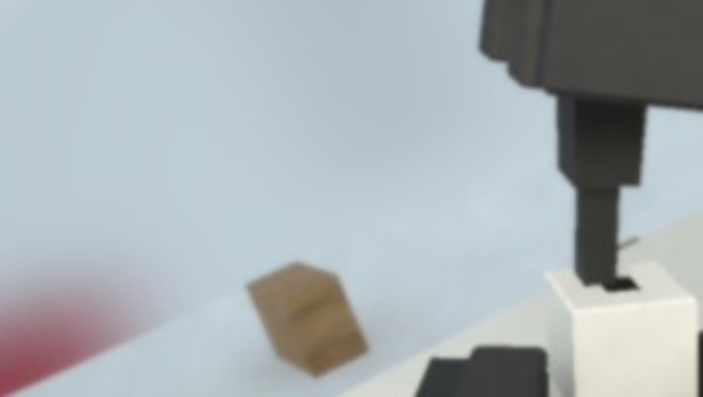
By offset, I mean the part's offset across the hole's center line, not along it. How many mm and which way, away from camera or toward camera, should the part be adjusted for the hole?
1 mm toward the camera.
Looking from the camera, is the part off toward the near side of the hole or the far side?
Far side
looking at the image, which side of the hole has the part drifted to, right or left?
left
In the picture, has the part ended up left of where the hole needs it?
Yes
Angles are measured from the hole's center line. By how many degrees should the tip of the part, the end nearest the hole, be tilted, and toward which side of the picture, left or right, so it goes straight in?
3° to the right
